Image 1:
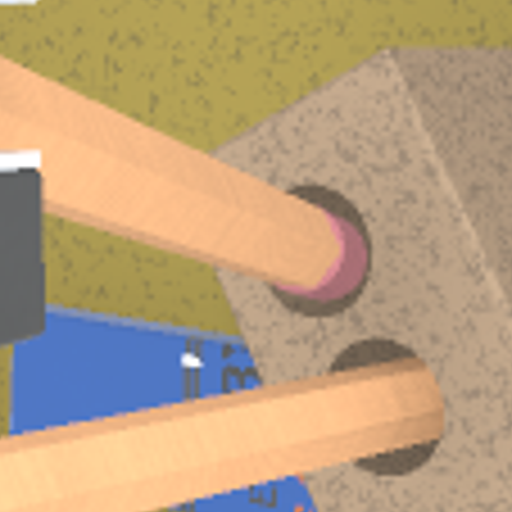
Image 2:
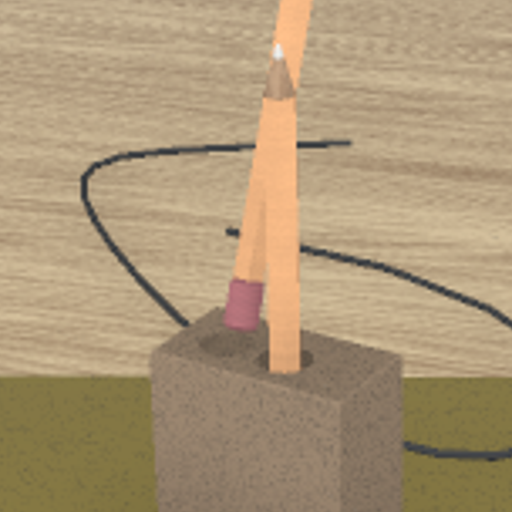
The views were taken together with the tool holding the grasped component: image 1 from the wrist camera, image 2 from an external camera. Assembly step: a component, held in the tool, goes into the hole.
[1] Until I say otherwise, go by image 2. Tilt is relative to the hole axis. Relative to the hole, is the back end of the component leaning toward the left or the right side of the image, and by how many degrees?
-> Toward the right side, 12 degrees
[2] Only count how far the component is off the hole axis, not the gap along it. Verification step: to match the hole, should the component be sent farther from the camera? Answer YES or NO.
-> NO
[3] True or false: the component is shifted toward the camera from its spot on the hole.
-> False
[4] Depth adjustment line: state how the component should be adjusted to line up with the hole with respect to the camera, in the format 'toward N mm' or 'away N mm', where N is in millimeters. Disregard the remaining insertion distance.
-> toward 1.3 mm
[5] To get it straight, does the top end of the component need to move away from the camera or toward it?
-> Toward
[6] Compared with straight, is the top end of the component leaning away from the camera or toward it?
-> Away
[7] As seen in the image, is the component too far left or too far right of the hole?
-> Too far right
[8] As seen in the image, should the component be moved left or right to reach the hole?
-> Left
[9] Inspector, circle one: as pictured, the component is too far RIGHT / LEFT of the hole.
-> Right
